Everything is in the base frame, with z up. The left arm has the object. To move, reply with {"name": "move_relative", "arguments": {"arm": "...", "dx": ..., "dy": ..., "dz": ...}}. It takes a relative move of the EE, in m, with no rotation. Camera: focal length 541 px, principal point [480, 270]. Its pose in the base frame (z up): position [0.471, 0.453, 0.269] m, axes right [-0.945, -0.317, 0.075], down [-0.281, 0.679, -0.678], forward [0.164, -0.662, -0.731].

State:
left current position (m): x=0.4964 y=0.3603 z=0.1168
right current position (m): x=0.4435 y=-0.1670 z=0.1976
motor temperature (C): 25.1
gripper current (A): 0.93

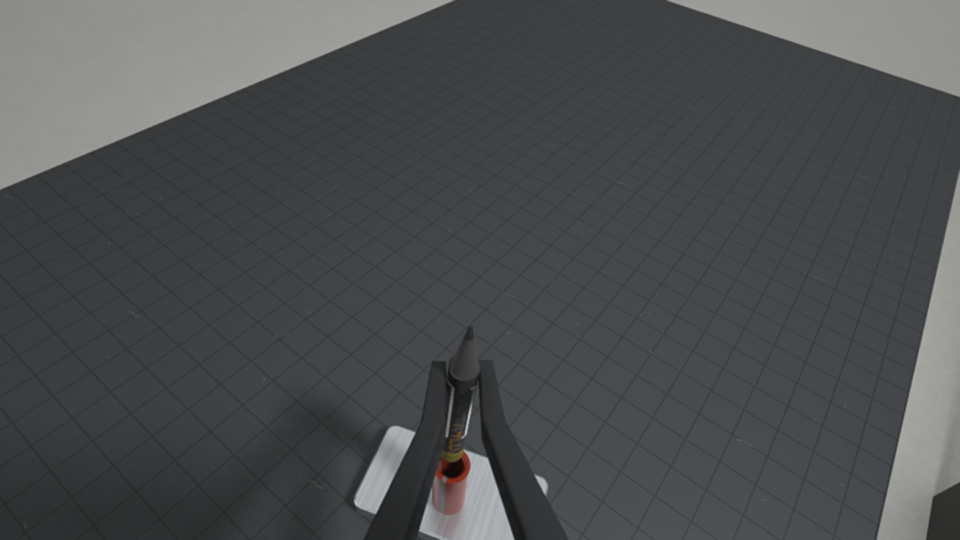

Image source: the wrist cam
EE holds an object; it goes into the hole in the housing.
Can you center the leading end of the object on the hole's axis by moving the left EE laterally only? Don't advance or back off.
{"name": "move_relative", "arguments": {"arm": "left", "dx": -0.0011, "dy": 0.0014, "dz": 0.0000}}
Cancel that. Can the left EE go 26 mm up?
{"name": "move_relative", "arguments": {"arm": "left", "dx": 0.0000, "dy": 0.0000, "dz": 0.0260}}
